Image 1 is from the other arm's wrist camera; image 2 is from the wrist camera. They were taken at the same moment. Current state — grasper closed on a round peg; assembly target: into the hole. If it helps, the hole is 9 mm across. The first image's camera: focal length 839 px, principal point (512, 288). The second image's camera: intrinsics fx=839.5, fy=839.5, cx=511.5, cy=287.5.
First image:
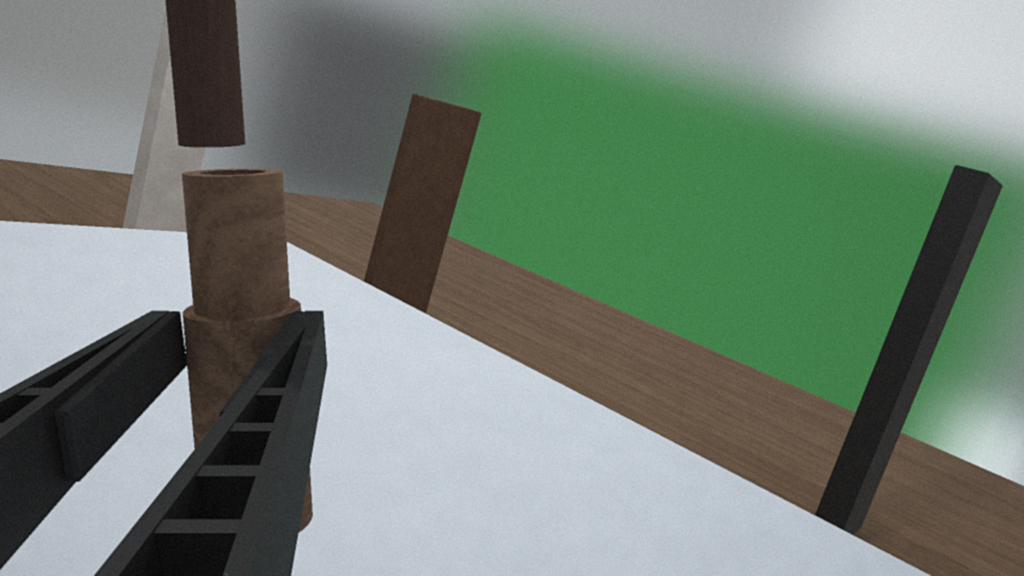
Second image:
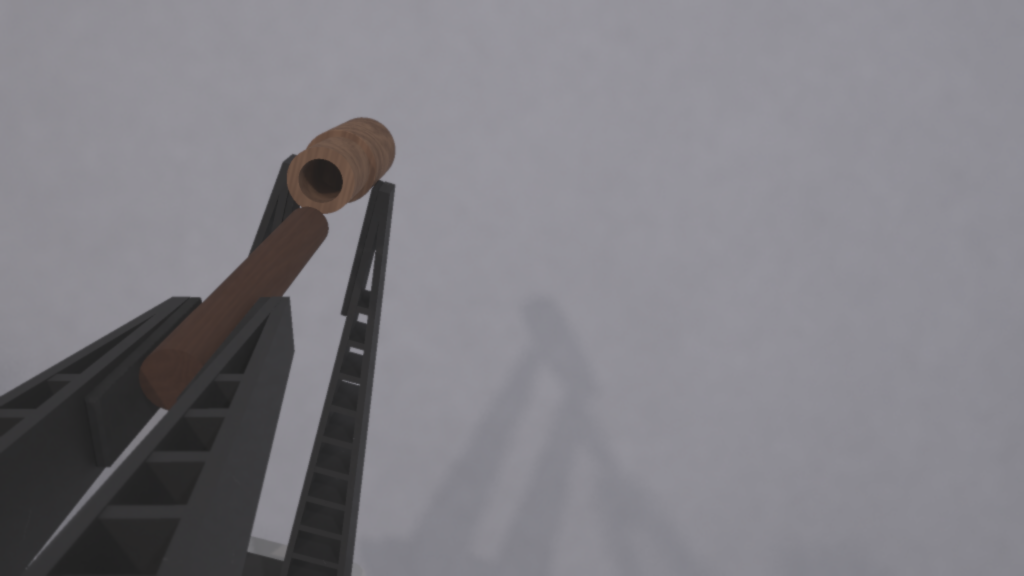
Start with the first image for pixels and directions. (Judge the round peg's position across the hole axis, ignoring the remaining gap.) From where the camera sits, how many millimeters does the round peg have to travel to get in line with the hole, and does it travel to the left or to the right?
2.4 mm, to the right
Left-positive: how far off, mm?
2.4 mm
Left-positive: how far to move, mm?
-2.4 mm
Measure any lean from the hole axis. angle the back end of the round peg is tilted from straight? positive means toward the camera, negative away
+3°
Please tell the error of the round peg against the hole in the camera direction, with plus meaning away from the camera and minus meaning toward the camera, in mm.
-8.5 mm
